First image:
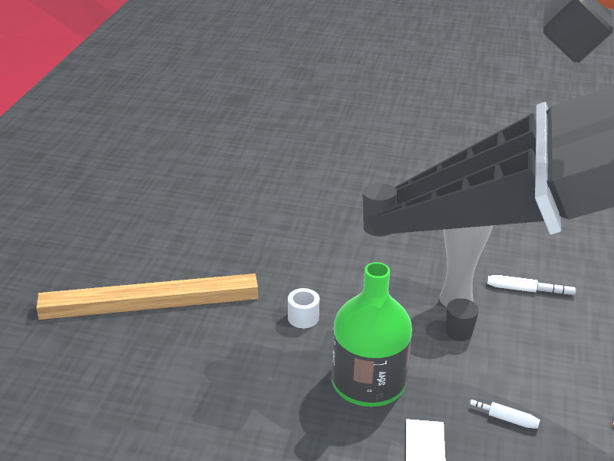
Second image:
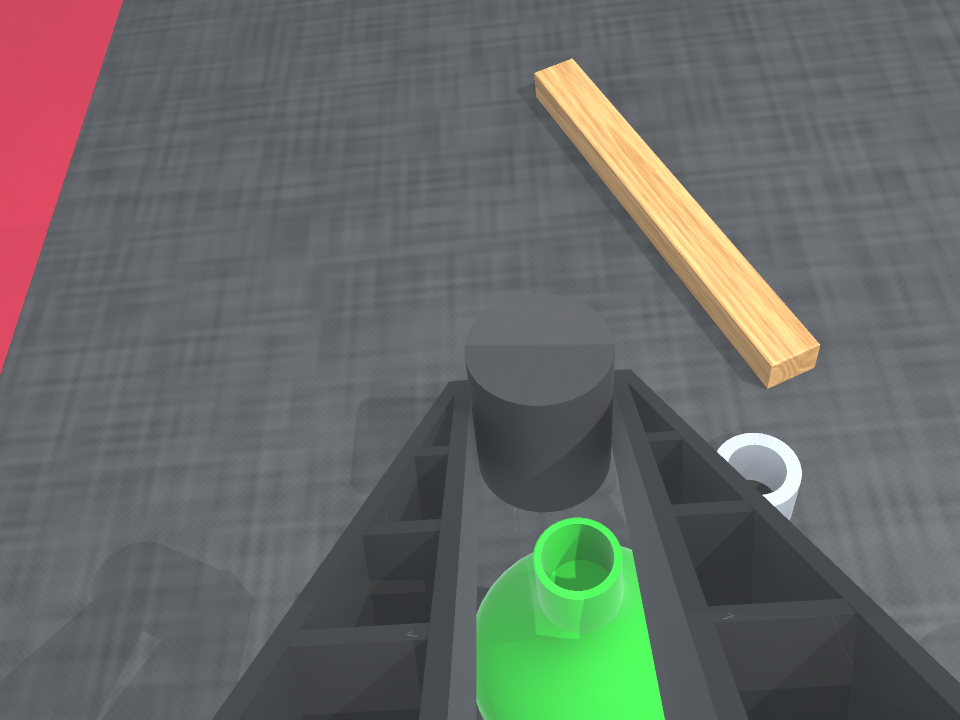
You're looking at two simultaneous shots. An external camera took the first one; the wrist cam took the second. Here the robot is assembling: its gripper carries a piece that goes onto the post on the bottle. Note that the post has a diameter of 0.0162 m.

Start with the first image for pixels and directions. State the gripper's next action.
Swing the piece's top 4 deg right and 3 deg towards the camera, pivoting on its bottom. Shift the piece 0.37 cm away from the camera. Then slide it straight on.
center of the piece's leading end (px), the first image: (380, 227)
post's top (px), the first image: (377, 269)
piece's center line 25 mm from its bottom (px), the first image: (379, 192)
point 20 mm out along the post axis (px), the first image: (379, 244)
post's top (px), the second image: (577, 556)
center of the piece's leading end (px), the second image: (544, 457)
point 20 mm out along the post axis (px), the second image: (572, 503)
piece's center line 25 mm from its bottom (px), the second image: (539, 348)
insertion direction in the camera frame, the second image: [0.12, 0.60, 0.79]
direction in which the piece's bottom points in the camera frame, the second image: [0.08, 0.66, 0.75]
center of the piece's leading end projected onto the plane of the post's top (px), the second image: (557, 558)
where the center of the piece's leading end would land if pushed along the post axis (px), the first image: (376, 273)
